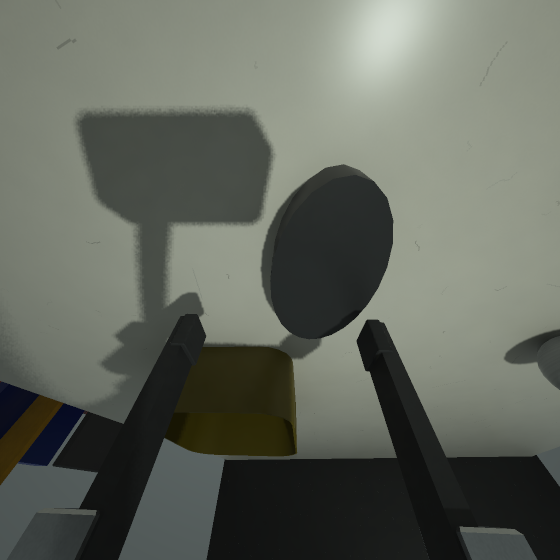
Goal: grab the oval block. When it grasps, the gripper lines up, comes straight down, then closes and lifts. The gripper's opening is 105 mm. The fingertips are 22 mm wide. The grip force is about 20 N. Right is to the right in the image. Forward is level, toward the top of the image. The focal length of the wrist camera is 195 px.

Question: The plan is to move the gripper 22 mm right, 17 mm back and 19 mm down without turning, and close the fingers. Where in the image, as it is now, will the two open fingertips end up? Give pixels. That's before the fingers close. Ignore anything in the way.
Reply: (244, 319) and (376, 324)

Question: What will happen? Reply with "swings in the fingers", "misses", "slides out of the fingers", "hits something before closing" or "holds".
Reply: holds

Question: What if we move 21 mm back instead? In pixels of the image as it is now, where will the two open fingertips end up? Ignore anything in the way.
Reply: (210, 343) and (352, 347)
